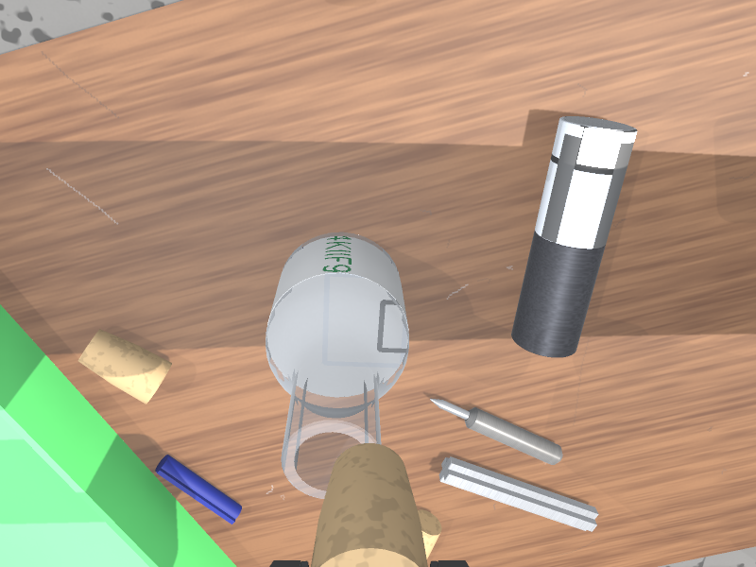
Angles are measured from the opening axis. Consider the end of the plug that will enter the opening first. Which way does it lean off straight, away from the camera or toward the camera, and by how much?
Away from the camera, 6°
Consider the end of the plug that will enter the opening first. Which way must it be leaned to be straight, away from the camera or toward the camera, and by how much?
Toward the camera, 6°
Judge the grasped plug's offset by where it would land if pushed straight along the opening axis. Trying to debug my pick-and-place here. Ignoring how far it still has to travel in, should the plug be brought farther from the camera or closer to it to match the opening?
Farther
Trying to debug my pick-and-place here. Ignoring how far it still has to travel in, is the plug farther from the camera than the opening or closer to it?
Closer
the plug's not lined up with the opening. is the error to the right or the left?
to the right
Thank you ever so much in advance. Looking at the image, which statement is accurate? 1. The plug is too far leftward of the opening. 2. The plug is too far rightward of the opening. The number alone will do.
2
